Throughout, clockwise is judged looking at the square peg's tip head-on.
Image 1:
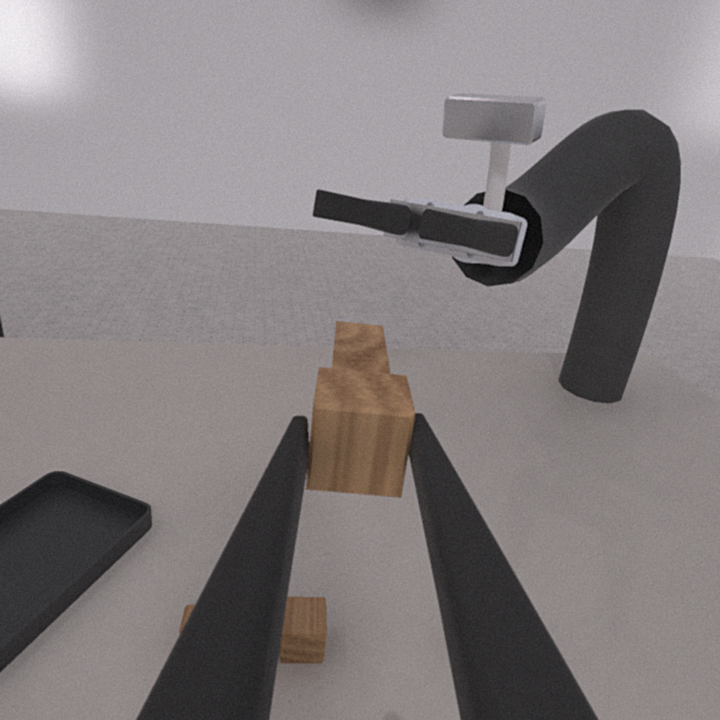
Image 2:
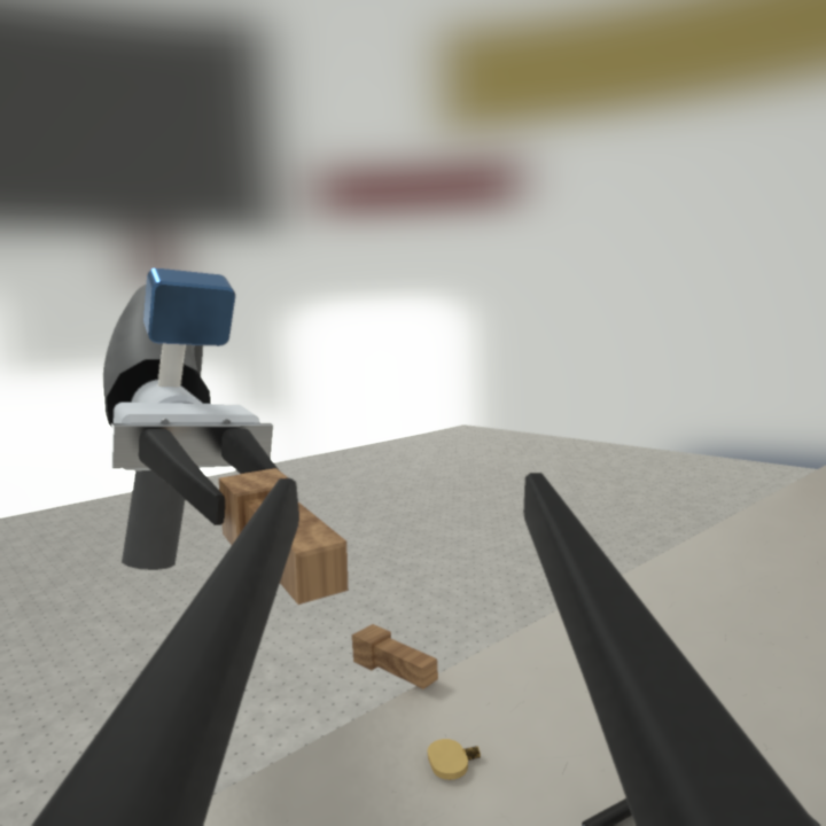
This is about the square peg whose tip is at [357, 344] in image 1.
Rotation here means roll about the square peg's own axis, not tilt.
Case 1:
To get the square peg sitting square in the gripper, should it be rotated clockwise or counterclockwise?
clockwise
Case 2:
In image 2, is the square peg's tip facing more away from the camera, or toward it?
toward
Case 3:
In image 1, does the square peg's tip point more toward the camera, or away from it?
away
